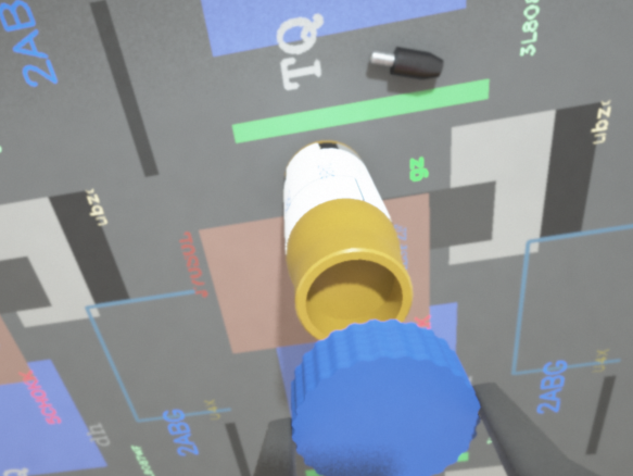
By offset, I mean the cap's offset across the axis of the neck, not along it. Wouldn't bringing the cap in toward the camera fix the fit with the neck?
Yes
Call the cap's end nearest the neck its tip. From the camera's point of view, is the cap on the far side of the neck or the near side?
The far side
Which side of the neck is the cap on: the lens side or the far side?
the far side
